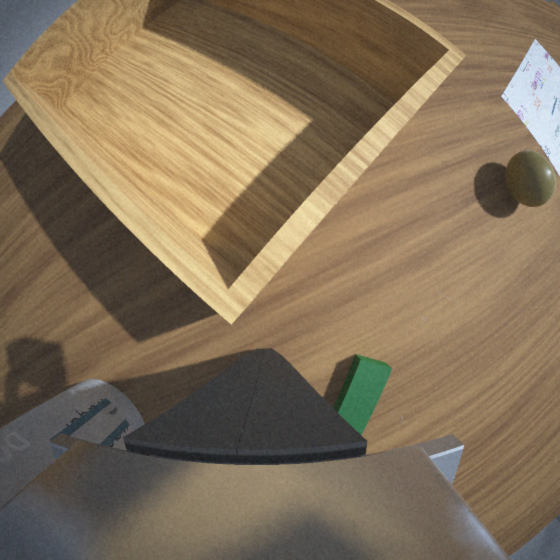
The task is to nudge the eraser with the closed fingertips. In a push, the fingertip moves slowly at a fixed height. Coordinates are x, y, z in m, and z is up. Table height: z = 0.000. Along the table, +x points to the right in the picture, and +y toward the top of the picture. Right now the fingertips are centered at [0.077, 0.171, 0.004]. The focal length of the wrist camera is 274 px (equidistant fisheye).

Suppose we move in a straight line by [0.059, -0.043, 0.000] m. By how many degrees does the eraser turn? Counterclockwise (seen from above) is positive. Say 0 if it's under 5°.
40
